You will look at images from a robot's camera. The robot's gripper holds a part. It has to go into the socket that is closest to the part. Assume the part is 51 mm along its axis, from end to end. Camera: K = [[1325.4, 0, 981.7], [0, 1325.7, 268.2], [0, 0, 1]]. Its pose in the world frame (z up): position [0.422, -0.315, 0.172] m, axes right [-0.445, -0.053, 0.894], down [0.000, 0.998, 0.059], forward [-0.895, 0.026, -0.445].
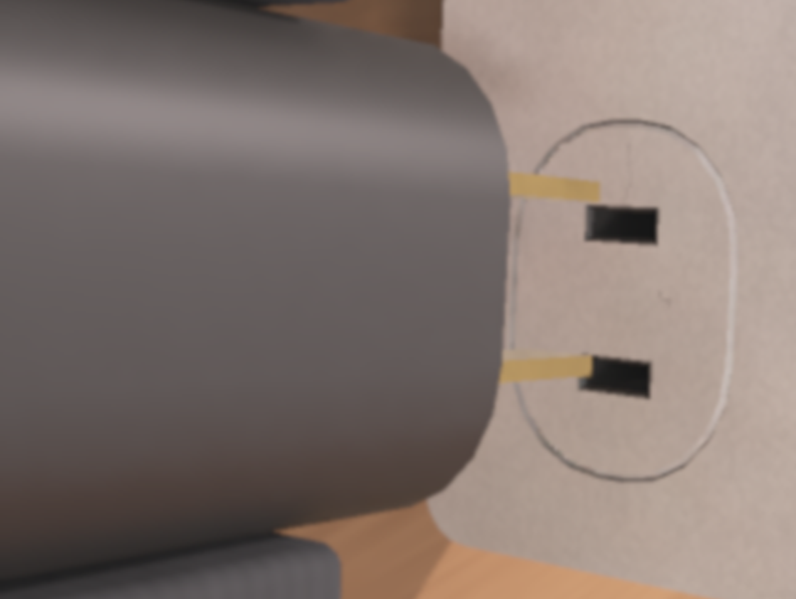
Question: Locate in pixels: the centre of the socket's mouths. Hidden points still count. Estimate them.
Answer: [617, 300]

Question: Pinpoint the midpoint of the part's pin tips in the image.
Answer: [565, 276]

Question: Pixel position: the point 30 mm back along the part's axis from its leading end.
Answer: [172, 269]

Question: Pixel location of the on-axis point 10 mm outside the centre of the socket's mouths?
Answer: [527, 303]

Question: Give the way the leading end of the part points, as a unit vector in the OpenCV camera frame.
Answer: [0.42, 0.02, 0.91]

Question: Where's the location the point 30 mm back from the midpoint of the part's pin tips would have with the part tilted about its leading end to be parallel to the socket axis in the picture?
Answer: [163, 279]

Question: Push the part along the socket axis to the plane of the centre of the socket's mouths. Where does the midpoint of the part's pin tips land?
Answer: [666, 275]

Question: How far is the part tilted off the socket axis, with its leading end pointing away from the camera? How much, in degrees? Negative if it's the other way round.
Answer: +1

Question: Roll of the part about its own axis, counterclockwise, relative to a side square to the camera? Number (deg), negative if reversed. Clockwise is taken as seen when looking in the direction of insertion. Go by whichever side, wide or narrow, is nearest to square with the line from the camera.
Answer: -2

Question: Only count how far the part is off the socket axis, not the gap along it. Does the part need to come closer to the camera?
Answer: No.

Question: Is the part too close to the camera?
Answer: Yes.

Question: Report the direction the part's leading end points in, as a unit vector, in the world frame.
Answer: [-1.00, 0.02, -0.02]

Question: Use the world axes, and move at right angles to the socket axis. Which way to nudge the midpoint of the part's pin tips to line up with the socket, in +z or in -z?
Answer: -z

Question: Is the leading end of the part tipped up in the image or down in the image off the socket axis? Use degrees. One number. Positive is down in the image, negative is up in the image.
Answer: +1

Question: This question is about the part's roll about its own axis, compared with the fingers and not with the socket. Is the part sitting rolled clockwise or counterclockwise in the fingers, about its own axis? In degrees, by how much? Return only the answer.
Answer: 0°

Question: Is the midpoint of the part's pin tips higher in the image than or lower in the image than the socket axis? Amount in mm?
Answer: Higher, 2.0 mm

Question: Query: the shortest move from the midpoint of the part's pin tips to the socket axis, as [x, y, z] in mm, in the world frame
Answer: [0.0, 2.4, -5.0]

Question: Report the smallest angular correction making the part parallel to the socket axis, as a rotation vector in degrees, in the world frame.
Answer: [0, 1, 1]

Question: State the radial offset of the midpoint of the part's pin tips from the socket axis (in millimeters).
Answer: 5.6 mm

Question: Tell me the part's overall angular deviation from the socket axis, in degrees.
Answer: 2°
